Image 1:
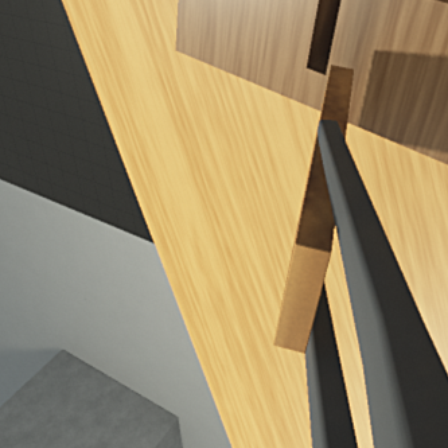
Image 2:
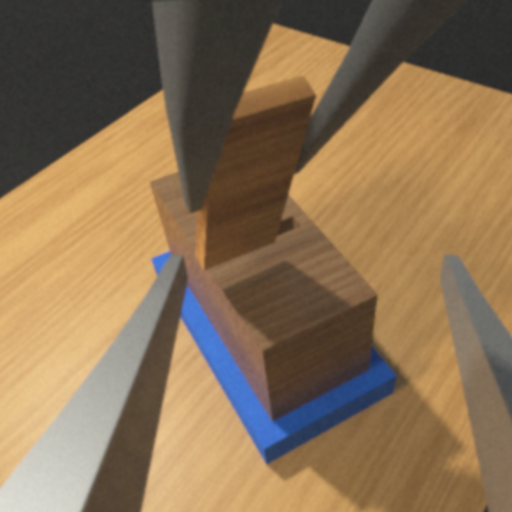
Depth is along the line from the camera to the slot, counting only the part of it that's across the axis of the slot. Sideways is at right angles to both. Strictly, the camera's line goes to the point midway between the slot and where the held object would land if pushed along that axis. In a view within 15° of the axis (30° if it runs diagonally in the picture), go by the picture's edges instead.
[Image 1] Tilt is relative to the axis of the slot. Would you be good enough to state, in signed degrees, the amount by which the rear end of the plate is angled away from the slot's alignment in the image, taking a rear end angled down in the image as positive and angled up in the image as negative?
+16°
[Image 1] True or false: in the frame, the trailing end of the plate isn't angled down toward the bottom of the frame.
False
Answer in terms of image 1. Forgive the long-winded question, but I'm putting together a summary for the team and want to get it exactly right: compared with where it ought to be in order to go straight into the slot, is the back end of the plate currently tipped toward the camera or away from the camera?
Toward
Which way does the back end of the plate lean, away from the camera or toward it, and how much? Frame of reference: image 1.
Toward the camera, 13 degrees.
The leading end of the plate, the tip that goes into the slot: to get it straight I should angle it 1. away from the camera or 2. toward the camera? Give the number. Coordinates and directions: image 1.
2
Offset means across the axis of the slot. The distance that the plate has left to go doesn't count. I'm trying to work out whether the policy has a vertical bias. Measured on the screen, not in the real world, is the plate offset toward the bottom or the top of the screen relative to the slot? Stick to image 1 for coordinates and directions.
Bottom
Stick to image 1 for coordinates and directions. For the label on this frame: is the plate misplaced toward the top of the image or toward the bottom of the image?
Bottom
